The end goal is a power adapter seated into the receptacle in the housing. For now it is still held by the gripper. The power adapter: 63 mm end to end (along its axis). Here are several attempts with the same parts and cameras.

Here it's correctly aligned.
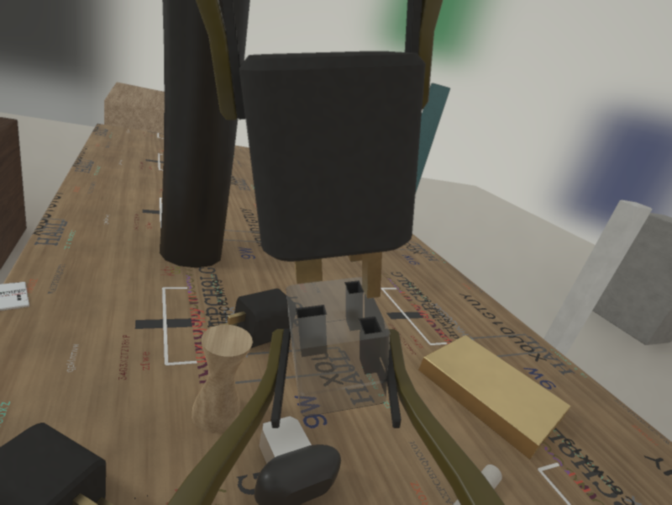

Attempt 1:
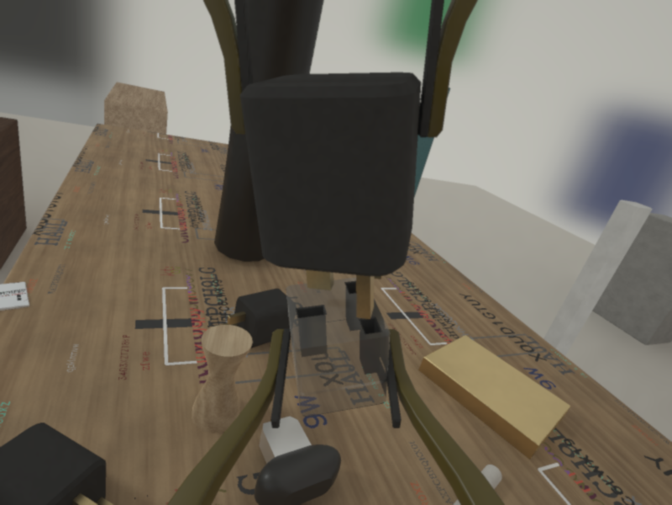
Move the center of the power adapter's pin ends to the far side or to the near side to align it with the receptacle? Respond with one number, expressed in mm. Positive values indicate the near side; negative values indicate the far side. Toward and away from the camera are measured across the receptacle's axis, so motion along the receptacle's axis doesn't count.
1.6
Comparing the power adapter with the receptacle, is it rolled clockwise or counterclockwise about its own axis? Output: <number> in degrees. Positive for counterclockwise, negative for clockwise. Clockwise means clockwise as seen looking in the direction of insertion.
-25
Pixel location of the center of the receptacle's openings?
(333, 308)

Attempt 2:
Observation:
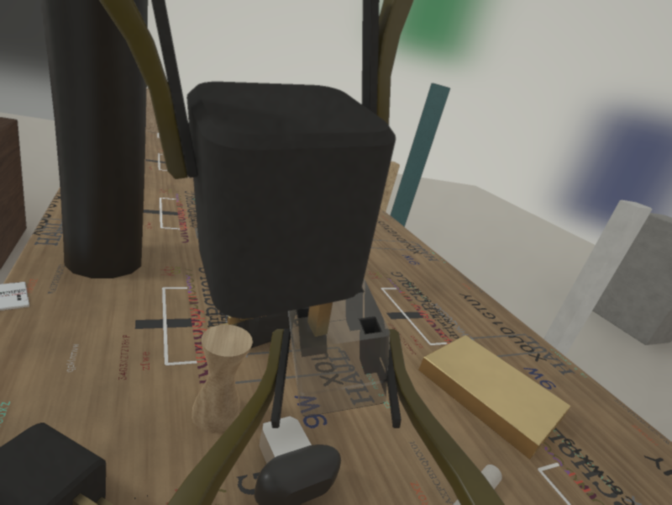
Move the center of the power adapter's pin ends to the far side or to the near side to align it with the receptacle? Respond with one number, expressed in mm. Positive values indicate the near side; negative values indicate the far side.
-3.7
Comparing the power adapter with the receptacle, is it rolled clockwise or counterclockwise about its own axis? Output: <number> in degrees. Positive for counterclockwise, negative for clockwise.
13
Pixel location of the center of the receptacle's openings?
(333, 308)

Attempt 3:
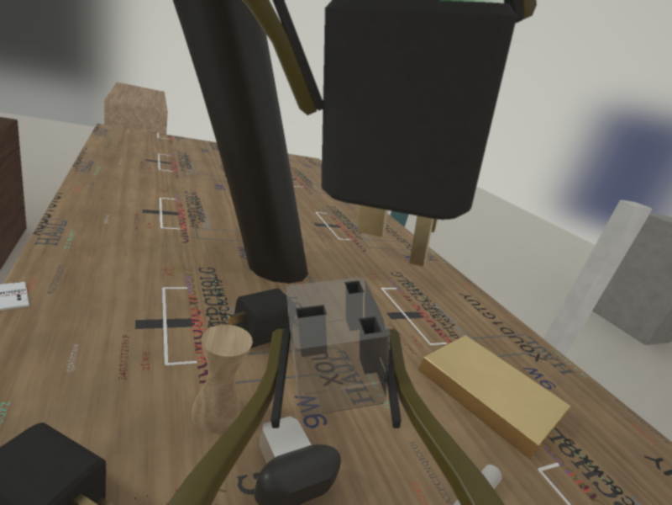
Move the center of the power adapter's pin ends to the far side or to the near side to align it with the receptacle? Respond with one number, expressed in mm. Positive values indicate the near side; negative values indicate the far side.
7.9
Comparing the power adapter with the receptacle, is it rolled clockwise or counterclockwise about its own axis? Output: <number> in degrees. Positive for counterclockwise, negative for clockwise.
-31
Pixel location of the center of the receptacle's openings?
(333, 308)
